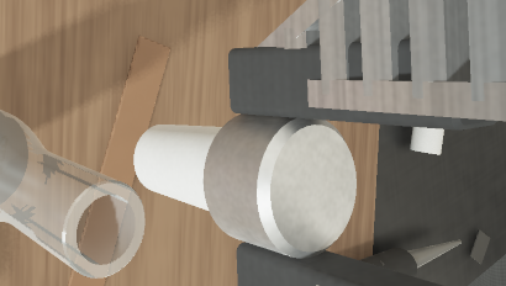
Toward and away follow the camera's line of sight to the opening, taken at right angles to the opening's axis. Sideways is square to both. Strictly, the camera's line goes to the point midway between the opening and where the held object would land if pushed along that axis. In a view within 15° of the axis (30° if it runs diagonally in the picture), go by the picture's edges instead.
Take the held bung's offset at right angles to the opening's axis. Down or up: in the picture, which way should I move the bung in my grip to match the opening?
down
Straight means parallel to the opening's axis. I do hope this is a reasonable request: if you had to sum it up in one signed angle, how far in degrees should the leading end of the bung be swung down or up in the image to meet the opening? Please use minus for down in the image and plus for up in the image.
+4°
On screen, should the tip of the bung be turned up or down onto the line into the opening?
up
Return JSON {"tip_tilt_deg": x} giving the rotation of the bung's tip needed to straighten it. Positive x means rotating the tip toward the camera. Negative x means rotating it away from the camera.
{"tip_tilt_deg": 3}
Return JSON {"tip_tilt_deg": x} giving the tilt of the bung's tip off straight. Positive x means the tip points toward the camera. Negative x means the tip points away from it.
{"tip_tilt_deg": -3}
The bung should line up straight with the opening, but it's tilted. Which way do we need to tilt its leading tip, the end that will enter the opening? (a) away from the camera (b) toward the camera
b
